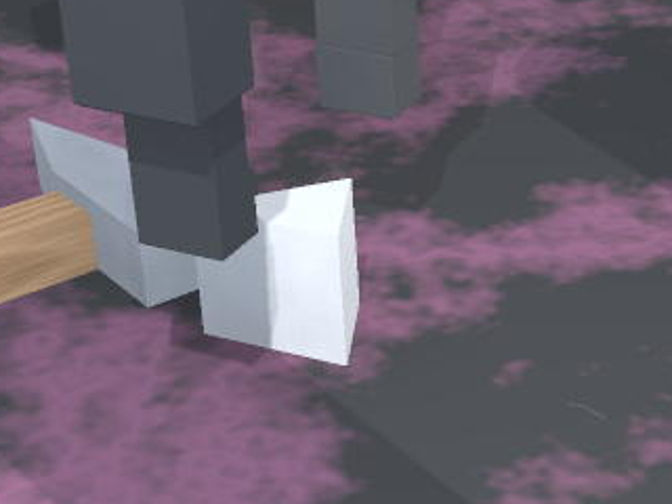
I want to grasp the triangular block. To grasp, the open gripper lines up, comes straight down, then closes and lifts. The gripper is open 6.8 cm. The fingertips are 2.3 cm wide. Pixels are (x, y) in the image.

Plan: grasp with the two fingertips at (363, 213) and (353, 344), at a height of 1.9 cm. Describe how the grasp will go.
It's held firmly, and lifts cleanly.
